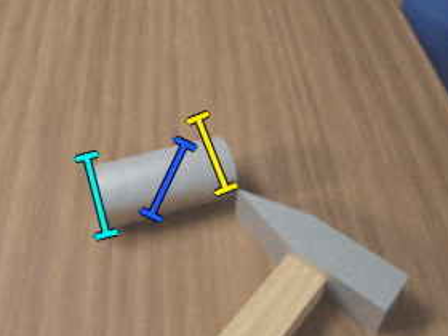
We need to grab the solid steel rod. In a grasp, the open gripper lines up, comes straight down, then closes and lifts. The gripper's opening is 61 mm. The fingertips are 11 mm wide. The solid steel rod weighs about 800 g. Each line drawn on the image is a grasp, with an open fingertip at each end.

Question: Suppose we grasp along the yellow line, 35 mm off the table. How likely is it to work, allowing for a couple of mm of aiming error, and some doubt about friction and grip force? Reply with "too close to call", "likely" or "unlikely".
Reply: unlikely
